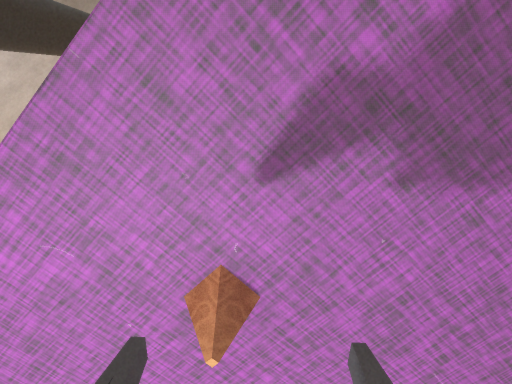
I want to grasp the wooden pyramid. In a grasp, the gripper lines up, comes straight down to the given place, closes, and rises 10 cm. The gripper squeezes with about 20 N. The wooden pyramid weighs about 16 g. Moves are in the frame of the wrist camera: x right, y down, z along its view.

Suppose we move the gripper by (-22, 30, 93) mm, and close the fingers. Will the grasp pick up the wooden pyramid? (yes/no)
yes

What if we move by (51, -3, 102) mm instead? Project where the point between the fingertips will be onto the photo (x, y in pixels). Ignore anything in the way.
(330, 263)

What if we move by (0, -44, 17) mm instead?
(249, 205)
